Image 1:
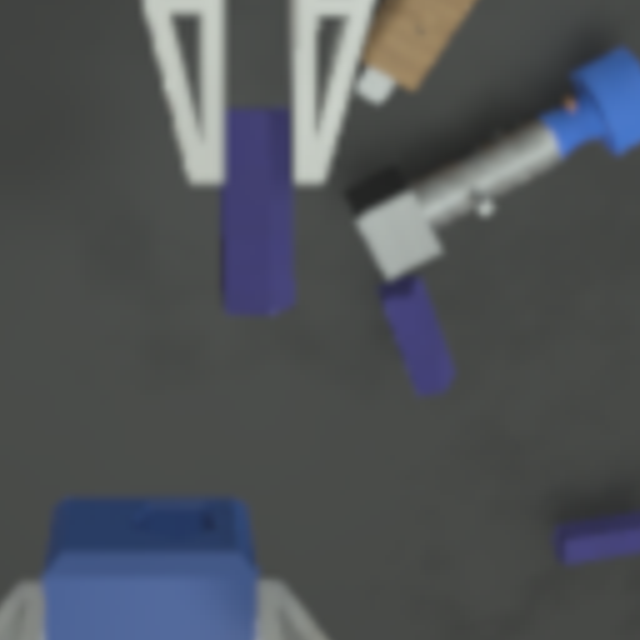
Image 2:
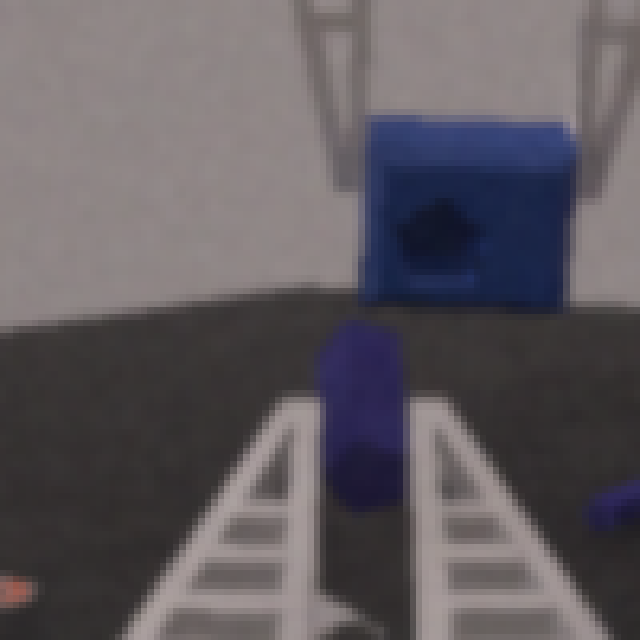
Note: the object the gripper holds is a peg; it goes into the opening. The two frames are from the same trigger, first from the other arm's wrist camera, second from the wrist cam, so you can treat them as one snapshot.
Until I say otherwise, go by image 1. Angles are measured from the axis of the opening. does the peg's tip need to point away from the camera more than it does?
yes
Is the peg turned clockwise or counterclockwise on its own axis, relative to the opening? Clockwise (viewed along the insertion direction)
Counterclockwise
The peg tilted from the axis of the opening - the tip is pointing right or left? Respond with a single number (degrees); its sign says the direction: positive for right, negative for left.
2
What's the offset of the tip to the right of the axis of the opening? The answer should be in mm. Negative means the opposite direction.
10.1
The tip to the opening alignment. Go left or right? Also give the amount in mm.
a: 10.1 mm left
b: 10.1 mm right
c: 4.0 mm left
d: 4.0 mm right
a
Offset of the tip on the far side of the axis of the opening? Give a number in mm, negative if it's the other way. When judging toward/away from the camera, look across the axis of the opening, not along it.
4.7
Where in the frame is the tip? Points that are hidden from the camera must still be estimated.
(255, 309)
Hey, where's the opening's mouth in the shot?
(176, 519)
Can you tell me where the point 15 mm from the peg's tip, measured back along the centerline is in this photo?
(252, 196)
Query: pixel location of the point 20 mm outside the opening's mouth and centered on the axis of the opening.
(177, 380)
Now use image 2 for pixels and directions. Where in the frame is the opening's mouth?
(441, 244)
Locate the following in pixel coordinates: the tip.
(361, 354)
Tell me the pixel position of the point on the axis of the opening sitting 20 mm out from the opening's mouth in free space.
(449, 298)
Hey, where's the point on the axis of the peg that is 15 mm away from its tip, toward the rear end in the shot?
(365, 420)
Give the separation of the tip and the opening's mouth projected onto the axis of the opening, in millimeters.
28.5
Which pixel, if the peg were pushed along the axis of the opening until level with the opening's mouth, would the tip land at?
(360, 271)
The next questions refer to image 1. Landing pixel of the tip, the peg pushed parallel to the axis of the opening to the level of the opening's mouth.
(250, 506)
